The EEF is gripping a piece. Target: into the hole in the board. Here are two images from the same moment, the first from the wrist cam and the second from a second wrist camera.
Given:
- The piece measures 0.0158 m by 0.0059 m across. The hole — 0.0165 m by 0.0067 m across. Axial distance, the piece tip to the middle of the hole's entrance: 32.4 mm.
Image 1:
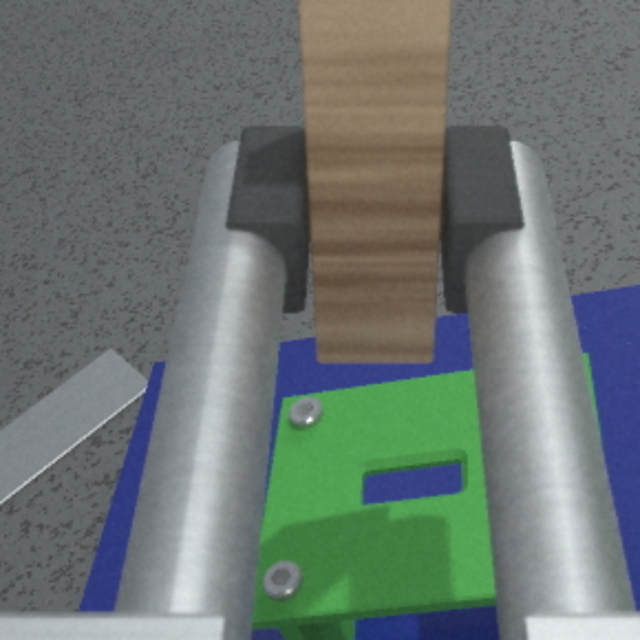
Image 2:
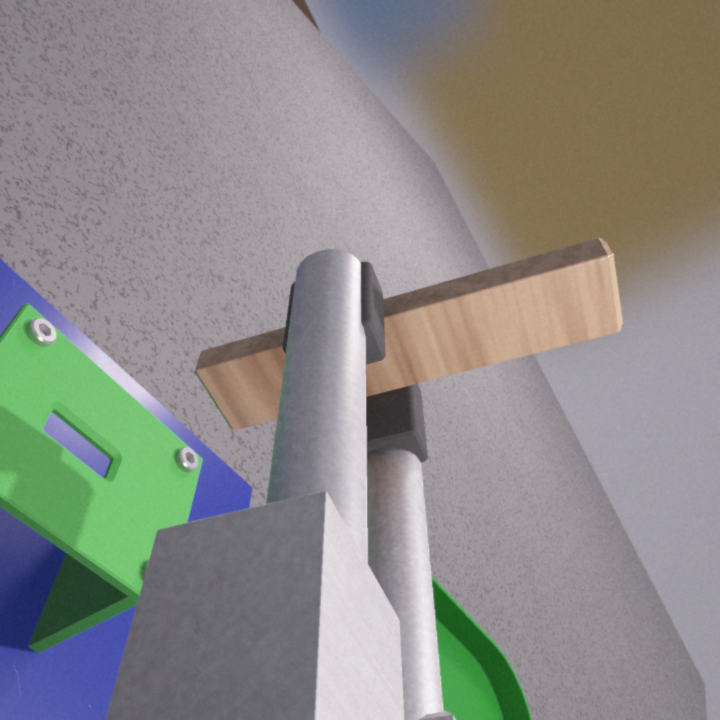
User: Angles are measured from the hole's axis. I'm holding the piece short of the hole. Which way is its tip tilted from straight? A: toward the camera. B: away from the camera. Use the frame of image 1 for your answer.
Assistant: B

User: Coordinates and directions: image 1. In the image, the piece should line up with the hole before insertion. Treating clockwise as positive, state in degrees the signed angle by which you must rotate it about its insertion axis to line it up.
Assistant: +3°

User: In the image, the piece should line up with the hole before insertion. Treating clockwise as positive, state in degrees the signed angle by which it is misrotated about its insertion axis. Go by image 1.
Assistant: -3°

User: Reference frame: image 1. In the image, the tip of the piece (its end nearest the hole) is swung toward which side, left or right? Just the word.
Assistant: left

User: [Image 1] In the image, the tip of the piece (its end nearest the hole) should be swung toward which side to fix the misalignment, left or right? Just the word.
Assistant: right

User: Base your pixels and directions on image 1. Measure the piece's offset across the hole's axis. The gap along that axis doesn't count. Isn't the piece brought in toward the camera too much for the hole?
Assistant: Yes

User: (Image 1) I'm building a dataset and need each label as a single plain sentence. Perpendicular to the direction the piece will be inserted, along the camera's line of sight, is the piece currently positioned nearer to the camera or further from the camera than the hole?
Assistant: It is positioned nearer to the camera.
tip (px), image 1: (375, 351)
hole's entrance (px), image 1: (409, 477)
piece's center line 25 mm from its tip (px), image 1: (375, 211)
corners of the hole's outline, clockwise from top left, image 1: (360, 467), (459, 454), (460, 488), (358, 501)
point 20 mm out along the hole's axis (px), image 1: (375, 393)
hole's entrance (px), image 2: (83, 441)
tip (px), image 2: (213, 392)
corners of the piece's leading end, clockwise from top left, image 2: (197, 355), (232, 411), (229, 428), (193, 372)
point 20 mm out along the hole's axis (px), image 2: (156, 397)
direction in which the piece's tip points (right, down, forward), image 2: [-0.95, 0.25, 0.20]
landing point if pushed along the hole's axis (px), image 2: (91, 465)
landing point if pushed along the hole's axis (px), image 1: (430, 495)

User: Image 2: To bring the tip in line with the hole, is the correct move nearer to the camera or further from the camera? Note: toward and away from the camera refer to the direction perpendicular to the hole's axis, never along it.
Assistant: further

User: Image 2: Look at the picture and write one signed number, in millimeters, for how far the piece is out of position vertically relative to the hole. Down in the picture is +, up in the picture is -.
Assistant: +4.8 mm

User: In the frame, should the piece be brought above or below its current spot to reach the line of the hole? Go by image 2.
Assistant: Above
